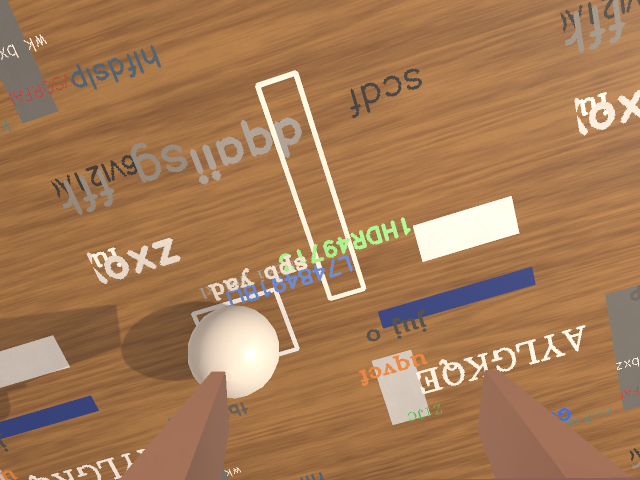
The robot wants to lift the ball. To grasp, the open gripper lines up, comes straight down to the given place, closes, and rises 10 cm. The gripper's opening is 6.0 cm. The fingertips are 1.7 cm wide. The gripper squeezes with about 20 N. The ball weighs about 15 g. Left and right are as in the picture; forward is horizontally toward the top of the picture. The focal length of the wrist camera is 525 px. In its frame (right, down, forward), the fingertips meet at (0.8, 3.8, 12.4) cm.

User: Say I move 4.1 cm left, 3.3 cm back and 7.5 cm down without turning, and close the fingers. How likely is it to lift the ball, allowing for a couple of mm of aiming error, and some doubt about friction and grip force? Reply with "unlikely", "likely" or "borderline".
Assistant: borderline

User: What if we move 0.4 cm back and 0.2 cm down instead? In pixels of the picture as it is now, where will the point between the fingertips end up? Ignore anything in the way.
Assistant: (353, 407)

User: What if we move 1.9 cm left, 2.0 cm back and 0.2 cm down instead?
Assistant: (276, 464)

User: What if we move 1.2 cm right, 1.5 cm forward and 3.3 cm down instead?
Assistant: (388, 286)
